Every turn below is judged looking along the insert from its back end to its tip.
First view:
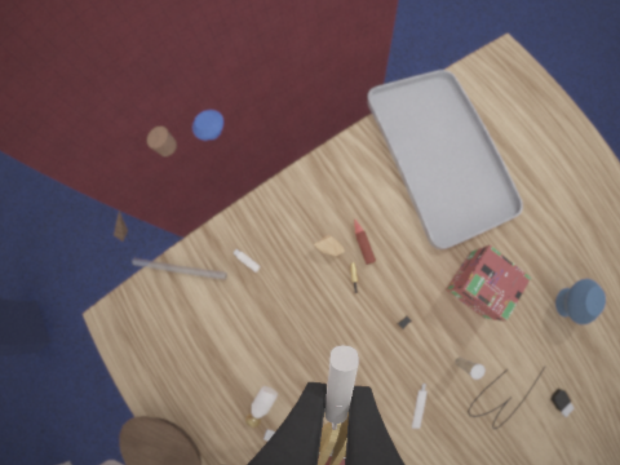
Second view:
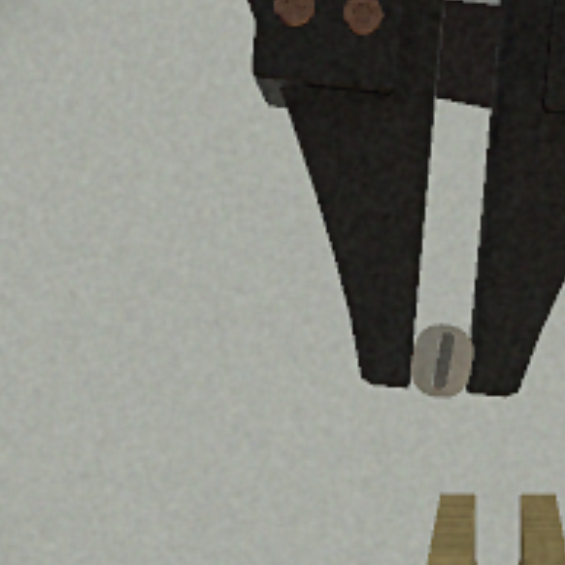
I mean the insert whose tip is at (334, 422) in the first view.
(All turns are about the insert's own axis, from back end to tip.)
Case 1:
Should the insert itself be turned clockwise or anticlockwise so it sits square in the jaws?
Clockwise
